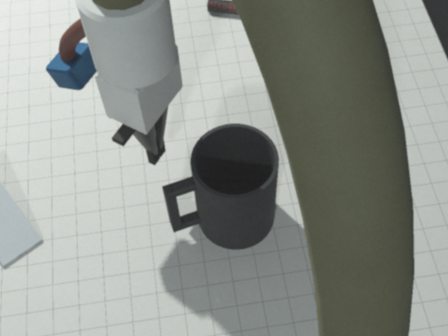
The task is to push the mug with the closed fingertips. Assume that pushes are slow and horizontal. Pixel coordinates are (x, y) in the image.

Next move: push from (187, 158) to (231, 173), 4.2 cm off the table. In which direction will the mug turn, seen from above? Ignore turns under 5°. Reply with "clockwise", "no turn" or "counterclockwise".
clockwise
